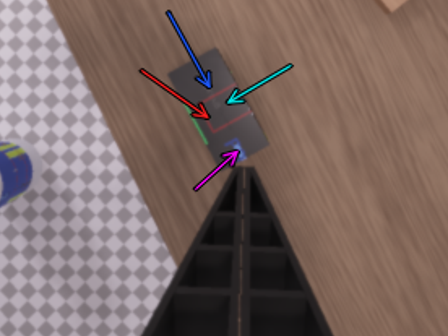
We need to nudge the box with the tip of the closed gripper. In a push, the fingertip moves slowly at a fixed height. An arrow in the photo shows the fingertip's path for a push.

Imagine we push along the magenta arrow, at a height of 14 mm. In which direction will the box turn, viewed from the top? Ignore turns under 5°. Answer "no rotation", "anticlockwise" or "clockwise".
anticlockwise
